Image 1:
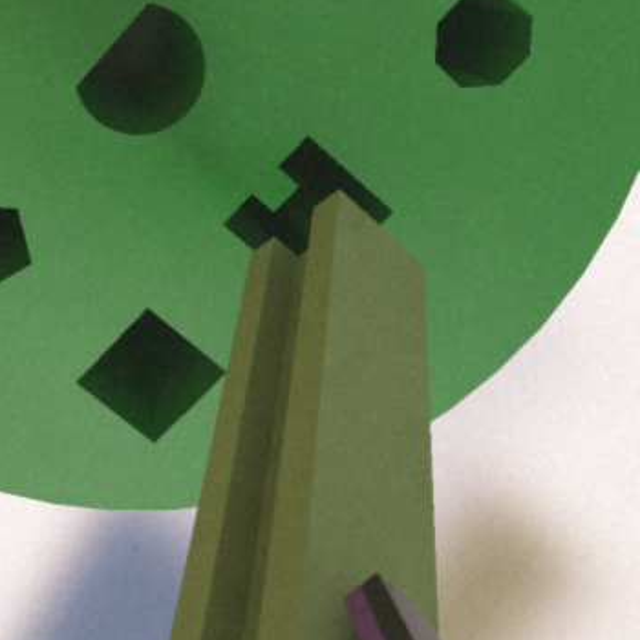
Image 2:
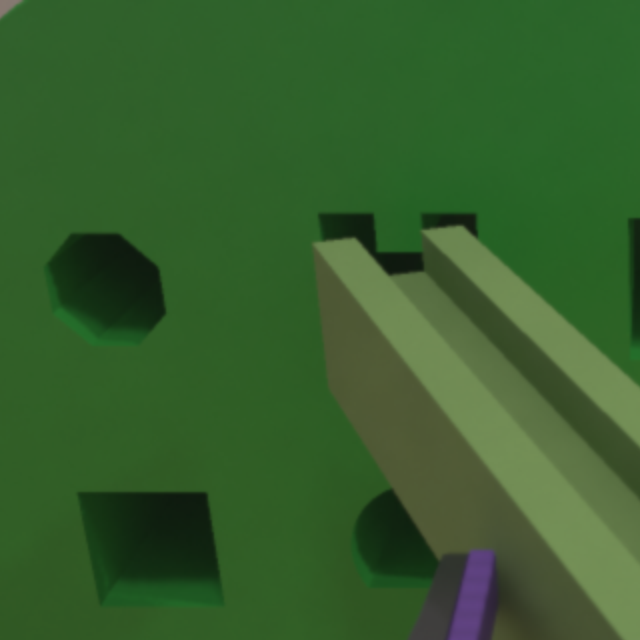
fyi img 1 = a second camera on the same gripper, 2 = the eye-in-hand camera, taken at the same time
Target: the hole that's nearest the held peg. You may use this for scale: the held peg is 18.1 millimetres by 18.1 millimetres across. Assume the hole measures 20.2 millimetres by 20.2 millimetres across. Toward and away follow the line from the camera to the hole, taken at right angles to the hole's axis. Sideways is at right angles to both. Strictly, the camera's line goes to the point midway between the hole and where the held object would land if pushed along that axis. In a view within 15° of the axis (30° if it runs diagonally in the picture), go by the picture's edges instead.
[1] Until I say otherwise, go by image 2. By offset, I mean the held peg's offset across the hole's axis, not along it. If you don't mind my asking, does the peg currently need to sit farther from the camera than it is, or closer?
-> farther
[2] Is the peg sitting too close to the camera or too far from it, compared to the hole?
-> Too close
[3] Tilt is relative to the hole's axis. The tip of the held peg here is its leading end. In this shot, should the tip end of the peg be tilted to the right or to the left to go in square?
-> It should be tilted to the right.
